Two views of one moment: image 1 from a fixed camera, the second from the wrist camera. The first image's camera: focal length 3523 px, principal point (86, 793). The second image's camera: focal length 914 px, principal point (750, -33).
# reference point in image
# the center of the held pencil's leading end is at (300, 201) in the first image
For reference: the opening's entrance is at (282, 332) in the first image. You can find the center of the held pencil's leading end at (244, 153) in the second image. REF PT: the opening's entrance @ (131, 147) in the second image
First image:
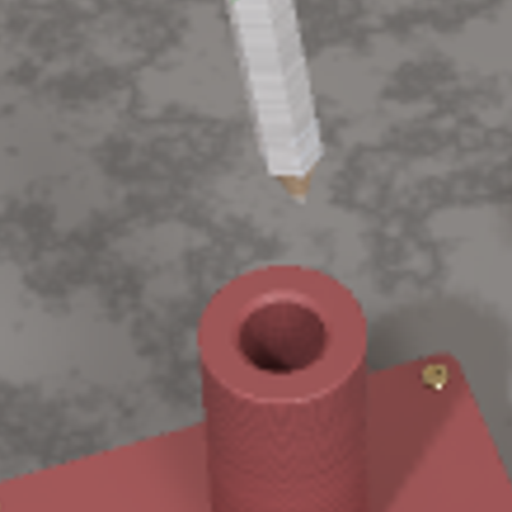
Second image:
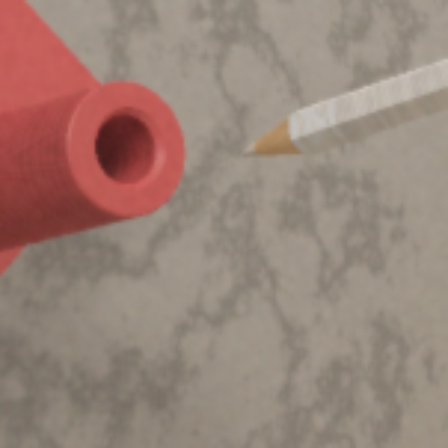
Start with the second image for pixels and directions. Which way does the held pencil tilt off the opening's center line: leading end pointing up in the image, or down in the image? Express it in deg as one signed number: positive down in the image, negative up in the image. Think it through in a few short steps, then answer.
Leading end at (244, 153)
30 mm back along its center line: (380, 106)
If it were straight, that would be at (376, 118)
The difference has a component of 10.5 px up in the image
At about 5.01 px/mm, that's 10.5 / 5.01 = 2.1 mm
Its tail end leans asin(2.1 / 30) = 4° that way, so its leading end points down in the image
=> +4

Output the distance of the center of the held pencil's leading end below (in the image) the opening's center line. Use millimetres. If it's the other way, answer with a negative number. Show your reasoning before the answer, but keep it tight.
Leading end at (244, 153), opening at (131, 147)
Gap along the axis ≈ 26.9 mm
Pushed straight in, it lands at (131, 182)
Its miss has a component of 33.7 px down in the image
Scale that way ≈ 4.79 px/mm
Offset = 33.7 / 4.79 = 7.0 mm
=> +7.0

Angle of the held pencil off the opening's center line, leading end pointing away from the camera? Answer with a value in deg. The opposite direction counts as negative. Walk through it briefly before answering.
Leading end at (244, 153)
30 mm back along its center line: (380, 106)
If it were straight, that would be at (376, 118)
The difference has a component of 7.6 px away from the camera
At about 2.9 px/mm, that's 7.6 / 2.9 = 2.6 mm
Its tail end leans asin(2.6 / 30) = 5° that way, so its leading end points toward the camera
=> -5

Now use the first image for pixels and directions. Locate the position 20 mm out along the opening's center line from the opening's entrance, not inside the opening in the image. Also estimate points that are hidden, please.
(279, 259)

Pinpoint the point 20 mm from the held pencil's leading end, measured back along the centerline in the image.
(285, 127)

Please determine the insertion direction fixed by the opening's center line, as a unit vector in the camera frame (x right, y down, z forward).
[0.07, 0.49, 0.87]

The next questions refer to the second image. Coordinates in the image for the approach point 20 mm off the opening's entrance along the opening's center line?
(213, 125)

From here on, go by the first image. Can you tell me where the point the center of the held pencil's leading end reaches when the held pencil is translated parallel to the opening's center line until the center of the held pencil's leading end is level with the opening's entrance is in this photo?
(303, 301)

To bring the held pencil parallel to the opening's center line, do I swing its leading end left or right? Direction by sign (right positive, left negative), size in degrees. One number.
-6

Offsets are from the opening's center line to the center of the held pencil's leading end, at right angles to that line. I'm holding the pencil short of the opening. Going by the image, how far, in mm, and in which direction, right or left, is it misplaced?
3.9 mm, right

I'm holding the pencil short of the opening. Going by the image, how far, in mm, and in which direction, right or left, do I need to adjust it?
3.9 mm, left

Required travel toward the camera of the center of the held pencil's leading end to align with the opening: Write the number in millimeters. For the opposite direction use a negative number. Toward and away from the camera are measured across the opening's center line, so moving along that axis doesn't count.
+6.2
